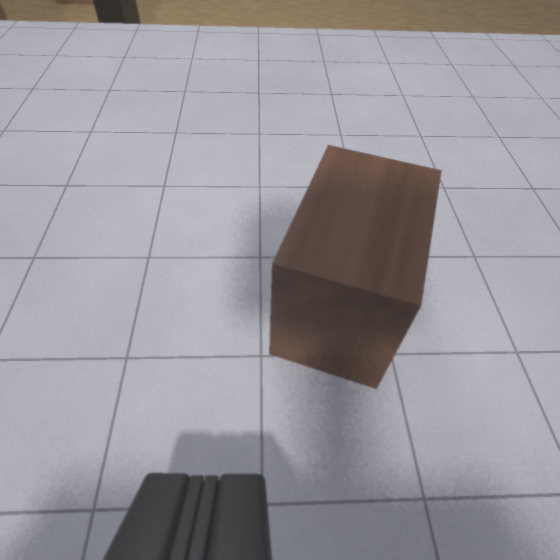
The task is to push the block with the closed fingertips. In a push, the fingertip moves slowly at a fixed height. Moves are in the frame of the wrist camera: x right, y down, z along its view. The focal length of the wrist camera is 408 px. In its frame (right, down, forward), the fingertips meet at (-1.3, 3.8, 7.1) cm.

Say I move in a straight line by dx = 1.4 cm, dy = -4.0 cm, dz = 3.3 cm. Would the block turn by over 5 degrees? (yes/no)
yes

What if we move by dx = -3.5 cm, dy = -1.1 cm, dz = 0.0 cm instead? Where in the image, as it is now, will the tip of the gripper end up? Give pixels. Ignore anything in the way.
(6, 434)

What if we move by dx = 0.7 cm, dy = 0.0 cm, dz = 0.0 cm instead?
(248, 500)
